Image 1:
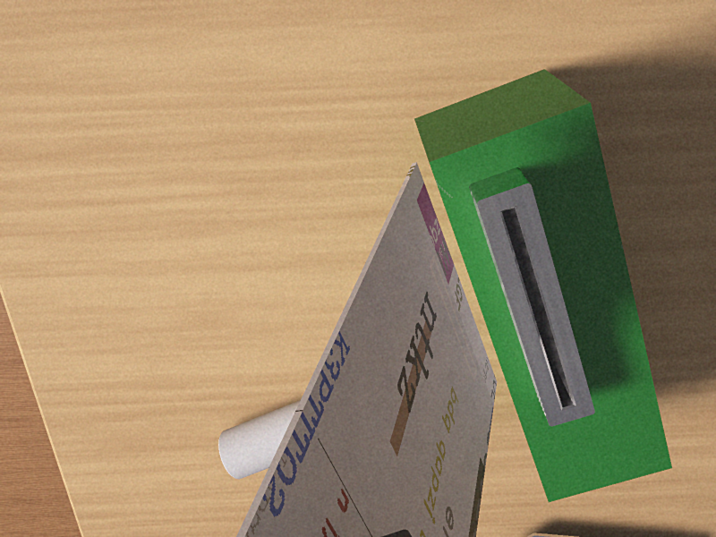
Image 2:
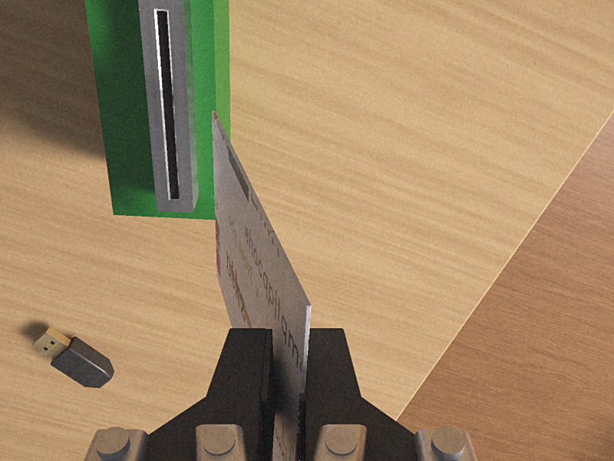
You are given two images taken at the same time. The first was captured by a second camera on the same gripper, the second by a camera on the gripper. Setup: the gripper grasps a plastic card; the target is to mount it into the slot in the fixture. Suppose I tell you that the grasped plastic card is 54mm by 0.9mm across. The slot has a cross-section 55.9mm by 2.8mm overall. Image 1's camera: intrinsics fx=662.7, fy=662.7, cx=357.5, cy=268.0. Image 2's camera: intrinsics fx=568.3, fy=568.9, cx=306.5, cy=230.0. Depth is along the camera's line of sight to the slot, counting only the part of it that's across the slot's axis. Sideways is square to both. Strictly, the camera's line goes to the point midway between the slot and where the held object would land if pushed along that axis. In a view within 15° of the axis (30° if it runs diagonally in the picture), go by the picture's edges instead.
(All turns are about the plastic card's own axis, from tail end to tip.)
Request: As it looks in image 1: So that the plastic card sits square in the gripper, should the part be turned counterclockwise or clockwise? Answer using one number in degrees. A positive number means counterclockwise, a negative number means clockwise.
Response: +3
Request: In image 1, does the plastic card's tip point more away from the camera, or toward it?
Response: Away
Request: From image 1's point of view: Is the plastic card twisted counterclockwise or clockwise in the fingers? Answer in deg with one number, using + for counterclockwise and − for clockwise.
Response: -3
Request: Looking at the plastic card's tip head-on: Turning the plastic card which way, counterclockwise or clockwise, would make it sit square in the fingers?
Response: Clockwise
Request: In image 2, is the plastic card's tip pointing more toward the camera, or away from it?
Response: Away
